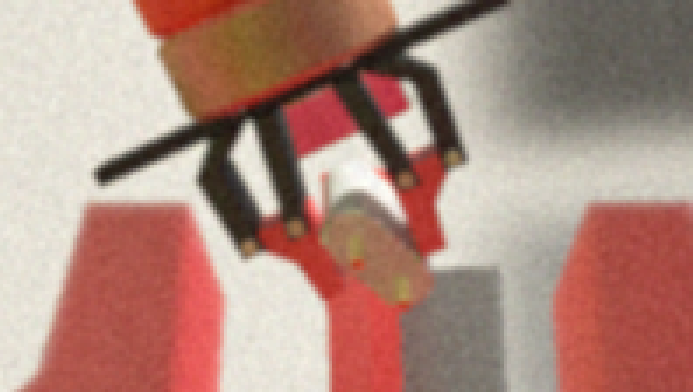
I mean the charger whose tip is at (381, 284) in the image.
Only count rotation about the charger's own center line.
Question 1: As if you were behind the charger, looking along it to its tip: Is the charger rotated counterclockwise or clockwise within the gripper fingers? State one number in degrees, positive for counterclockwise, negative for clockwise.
-21.6
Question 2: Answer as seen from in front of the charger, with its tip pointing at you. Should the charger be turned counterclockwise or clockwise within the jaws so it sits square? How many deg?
Clockwise, 21.6°
